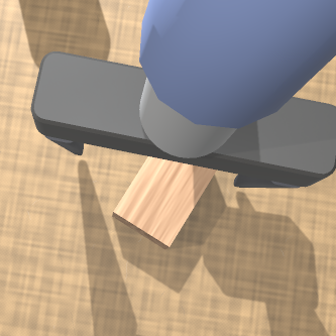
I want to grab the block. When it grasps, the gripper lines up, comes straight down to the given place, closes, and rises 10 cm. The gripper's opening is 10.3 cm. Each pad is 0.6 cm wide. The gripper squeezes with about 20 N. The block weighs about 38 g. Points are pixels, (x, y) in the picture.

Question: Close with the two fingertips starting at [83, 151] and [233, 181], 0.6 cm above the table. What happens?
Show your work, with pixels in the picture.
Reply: Way in: clear.
The fingers overlap it by 1.7 cm from their tips.
Width at the pads: 4.3 cm
Once gripped, the pads press on it about 10° from head-on.
Weight: about 38 g
Center of mass: [165, 190], 1.7 cm horizontally from the middle of where it's gripped
The pads can hold that.
Answer: It's held firmly, and lifts cleanly.
